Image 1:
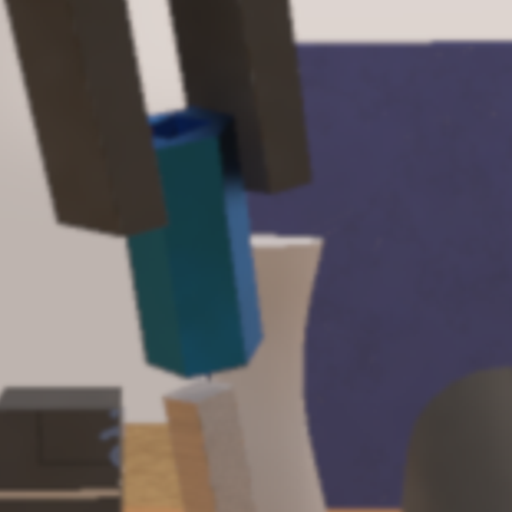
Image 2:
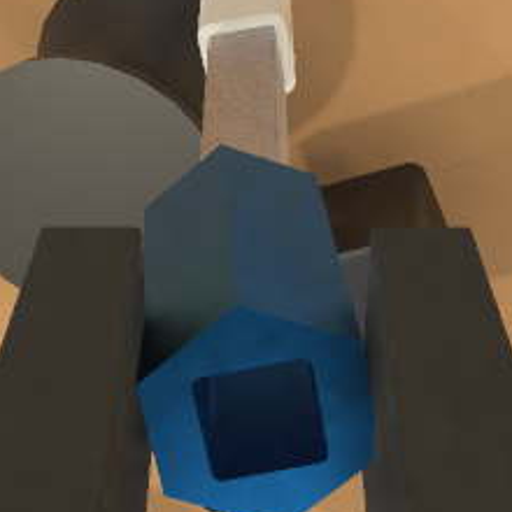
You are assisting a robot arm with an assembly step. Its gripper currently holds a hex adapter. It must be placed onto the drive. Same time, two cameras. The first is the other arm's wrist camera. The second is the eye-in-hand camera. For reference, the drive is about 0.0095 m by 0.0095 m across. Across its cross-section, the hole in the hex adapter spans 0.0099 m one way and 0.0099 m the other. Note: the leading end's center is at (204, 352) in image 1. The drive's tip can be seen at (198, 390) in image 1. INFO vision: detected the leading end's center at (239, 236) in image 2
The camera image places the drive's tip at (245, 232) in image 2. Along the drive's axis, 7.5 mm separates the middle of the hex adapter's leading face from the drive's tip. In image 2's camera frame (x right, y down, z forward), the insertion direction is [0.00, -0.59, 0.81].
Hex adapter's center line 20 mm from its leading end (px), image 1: (189, 246)
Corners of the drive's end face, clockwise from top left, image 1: (160, 396), (200, 379), (235, 385), (195, 403)
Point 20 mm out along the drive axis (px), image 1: (177, 282)
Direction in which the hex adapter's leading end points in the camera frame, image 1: [0.14, 0.93, 0.35]
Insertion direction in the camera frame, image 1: [0.18, 0.97, 0.19]
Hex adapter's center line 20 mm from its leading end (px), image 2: (248, 313)
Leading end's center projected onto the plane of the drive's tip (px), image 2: (240, 202)
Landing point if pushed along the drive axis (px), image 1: (212, 393)
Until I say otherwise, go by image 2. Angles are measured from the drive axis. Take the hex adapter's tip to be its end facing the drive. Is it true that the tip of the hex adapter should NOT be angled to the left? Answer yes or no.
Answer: yes
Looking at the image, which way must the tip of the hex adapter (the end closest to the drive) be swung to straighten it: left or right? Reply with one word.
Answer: right
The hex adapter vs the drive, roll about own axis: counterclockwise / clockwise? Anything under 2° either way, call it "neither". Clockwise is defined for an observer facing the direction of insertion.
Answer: neither
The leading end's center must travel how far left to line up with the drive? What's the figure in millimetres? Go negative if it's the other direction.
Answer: -1
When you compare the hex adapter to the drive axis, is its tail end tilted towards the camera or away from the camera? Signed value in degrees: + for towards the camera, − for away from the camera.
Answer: +10
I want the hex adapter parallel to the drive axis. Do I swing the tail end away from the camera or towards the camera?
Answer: Away
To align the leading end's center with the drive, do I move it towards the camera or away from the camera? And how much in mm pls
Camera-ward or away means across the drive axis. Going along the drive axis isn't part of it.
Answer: 4 mm away
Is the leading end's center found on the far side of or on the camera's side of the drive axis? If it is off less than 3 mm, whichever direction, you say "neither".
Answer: Camera's side
